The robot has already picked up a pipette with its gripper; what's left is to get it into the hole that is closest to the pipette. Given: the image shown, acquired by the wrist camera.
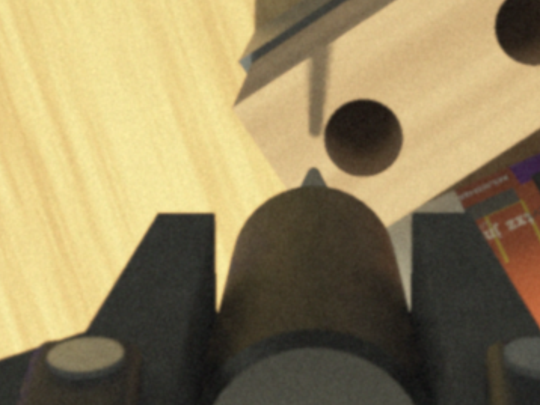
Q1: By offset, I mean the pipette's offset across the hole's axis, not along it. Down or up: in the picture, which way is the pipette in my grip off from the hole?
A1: down

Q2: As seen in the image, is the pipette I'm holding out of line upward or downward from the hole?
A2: downward

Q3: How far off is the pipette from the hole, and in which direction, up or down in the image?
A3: 5 mm down

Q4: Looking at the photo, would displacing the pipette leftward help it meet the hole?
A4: No

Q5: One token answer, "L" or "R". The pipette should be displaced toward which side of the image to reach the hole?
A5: R
